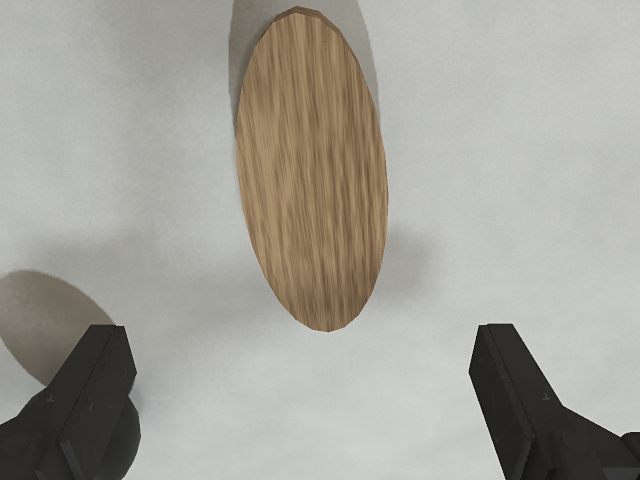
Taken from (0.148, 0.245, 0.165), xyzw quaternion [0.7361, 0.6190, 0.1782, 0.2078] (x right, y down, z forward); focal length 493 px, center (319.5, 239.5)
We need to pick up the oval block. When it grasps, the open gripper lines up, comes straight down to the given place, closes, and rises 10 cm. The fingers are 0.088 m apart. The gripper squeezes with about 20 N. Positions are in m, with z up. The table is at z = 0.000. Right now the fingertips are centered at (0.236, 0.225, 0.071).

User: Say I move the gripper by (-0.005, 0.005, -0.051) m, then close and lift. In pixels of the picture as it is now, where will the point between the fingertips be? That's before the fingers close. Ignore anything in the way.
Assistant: (317, 229)

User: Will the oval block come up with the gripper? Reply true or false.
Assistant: false

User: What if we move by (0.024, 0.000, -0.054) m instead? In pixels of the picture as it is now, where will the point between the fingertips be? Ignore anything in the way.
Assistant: (318, 291)

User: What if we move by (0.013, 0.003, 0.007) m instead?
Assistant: (323, 401)
